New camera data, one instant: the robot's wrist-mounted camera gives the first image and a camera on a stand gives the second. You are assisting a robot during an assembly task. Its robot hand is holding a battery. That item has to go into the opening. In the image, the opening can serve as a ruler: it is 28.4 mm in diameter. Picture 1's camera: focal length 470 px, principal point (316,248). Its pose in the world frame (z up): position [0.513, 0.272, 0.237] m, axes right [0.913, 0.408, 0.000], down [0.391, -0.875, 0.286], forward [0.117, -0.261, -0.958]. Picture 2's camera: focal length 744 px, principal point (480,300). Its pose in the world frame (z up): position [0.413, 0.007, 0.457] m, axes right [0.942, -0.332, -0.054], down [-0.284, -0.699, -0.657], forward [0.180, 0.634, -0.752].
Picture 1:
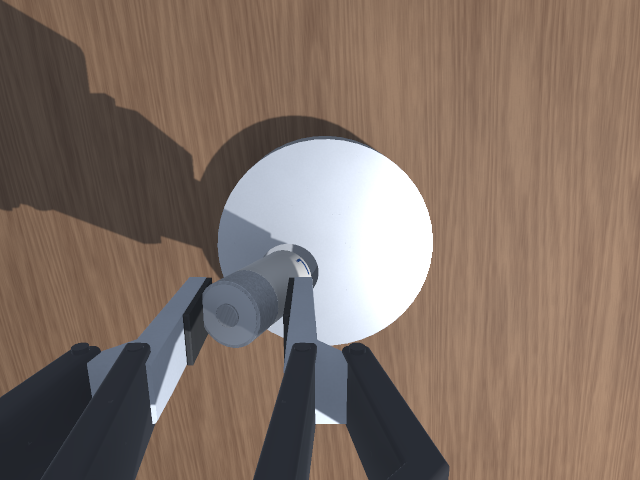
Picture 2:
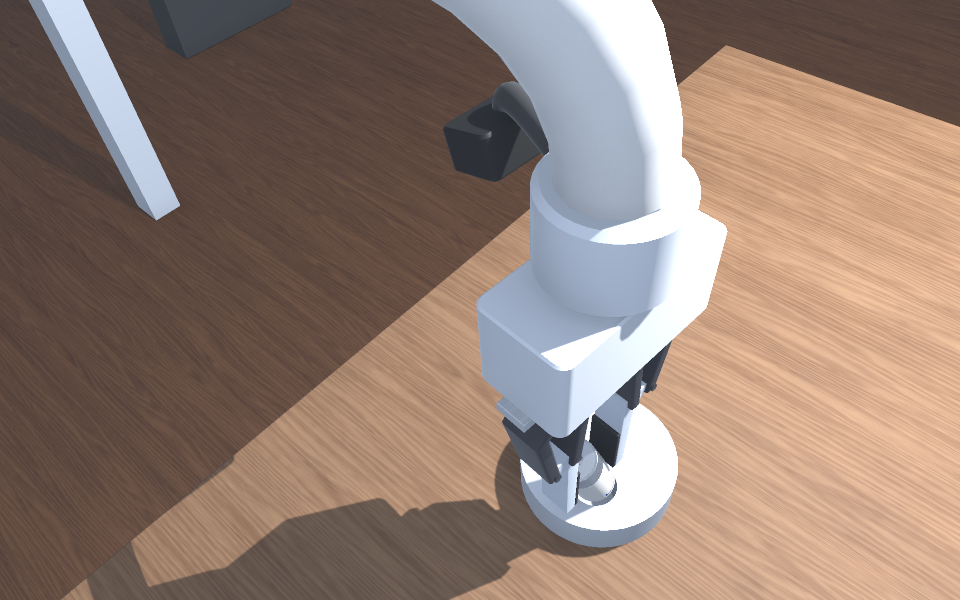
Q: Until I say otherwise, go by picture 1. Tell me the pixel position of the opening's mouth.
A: (288,272)
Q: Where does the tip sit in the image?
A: (285,277)
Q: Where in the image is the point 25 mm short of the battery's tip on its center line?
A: (260,294)
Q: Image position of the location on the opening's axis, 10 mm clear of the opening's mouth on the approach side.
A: (287,279)
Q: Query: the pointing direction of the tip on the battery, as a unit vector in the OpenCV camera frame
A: [0.36, -0.22, 0.91]
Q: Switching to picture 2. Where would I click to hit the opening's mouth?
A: (594,484)
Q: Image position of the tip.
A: (593,480)
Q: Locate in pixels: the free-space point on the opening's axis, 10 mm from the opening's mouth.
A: (595,477)
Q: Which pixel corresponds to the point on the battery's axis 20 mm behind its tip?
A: (586,472)
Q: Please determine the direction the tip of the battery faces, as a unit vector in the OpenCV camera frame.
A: [0.34, 0.44, 0.83]
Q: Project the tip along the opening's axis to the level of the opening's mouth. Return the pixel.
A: (593,485)
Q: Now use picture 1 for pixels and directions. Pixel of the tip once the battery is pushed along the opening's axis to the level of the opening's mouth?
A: (286,272)
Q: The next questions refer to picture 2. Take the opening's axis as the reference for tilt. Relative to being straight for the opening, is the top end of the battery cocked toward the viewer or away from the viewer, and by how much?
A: Toward the viewer, 16.3°
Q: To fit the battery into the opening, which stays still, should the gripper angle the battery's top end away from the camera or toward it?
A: Angle the top end 16.3 degrees away from the camera.
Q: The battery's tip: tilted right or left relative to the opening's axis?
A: Right
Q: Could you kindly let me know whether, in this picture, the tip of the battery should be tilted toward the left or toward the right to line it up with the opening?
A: The tip should be tilted toward the left.
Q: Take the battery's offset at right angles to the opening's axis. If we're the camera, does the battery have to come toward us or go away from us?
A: away from us
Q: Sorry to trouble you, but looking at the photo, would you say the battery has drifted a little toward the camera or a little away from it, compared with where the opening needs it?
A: toward
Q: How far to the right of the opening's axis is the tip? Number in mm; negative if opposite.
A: -1
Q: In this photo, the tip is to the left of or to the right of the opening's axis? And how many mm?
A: 1 mm left
